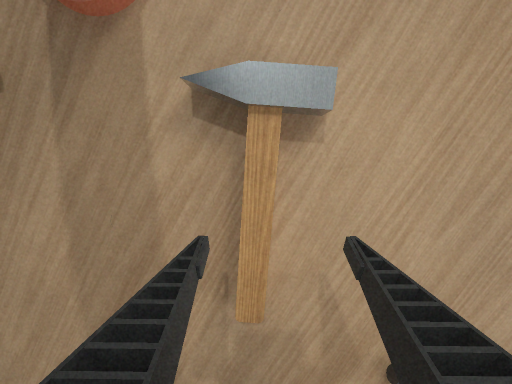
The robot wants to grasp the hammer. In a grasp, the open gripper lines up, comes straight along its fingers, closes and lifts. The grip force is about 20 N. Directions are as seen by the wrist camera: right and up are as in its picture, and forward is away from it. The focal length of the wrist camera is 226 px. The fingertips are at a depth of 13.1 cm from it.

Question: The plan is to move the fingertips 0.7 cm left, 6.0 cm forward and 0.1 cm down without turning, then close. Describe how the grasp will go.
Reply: It swings in the fingers, since they grip too far from its center of mass.

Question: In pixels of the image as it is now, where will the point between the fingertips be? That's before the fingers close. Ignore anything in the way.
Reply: (262, 227)

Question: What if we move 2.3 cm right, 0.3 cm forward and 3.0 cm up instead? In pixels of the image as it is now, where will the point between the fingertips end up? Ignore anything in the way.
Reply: (314, 190)

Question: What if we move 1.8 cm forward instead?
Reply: (273, 236)
